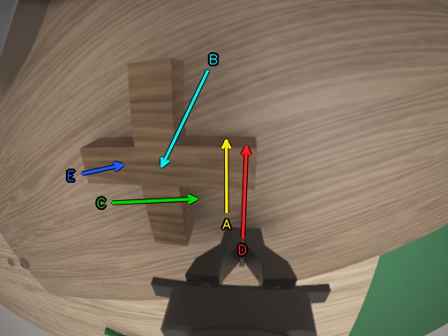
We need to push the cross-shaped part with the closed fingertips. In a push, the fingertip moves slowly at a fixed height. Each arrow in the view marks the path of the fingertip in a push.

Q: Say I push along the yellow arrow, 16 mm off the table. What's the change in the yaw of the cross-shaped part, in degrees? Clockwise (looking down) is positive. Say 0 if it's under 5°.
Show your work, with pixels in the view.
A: The push goes from [226, 212] to [226, 140].
In the view, it goes mostly up.
The center of mass is at [163, 160]. Projected to the push's height, it's at [160, 163].
The push's line passes right of the center of mass.
Pushing up, right of the center of mass, turns it counterclockwise.
Answer: -30
